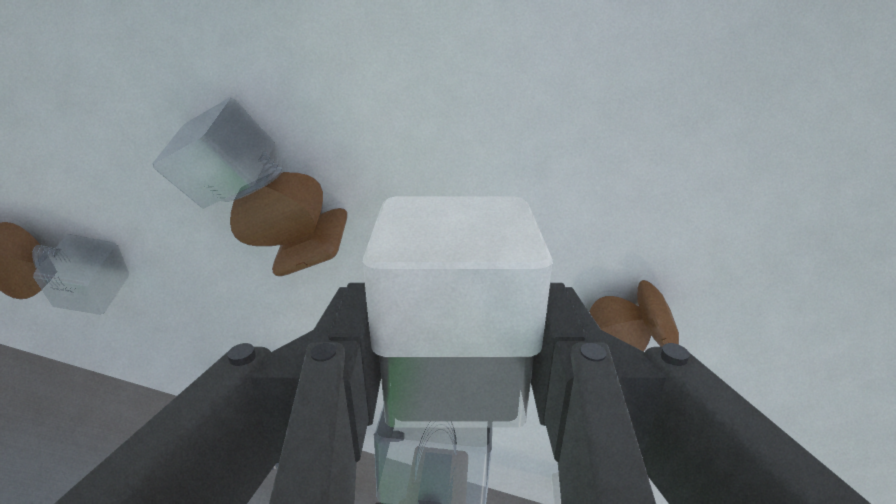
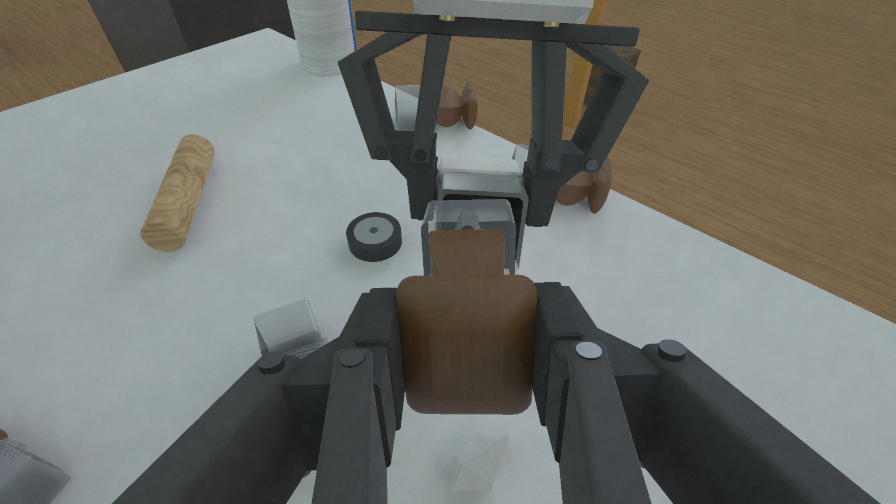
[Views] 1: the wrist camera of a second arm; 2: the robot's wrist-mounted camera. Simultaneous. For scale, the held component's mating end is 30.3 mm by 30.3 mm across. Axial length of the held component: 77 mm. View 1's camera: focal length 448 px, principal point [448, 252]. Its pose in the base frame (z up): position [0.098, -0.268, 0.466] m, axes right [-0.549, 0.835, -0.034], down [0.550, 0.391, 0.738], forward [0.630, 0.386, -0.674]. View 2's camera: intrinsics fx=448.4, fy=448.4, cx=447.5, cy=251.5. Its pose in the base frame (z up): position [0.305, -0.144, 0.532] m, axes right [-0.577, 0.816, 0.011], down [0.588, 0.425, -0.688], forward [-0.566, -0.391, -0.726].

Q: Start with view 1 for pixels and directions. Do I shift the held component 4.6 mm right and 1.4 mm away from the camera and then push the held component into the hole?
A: Not yet. Swing the held component's rear end 2° right and 2° away from the camera, pivoting on its leading end. Turn it 5° clockwise, as seen from its rear end. Then make that move, and guide it straight in.
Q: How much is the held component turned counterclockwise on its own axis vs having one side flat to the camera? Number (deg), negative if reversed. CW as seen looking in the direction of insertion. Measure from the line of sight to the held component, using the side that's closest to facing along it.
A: 5
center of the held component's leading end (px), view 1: [438, 400]
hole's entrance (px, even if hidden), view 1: [454, 376]
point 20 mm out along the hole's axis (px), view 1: [454, 427]
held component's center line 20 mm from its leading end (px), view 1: [436, 451]
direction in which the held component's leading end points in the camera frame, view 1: [0.03, -0.90, -0.43]
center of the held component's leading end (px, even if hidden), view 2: [469, 236]
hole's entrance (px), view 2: [480, 232]
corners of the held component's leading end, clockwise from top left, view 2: [429, 201], [508, 199], [506, 270], [433, 271]
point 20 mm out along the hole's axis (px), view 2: [482, 255]
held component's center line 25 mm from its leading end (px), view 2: [468, 265]
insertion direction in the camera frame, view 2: [0.02, -0.45, 0.89]
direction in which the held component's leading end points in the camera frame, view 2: [0.05, -0.41, 0.91]
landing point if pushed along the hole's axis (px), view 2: [468, 228]
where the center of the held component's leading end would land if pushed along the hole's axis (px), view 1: [437, 379]
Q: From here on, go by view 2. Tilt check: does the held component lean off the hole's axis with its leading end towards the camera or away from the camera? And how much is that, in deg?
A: 2° away
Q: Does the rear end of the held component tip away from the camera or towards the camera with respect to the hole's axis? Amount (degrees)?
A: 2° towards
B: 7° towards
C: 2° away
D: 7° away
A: A
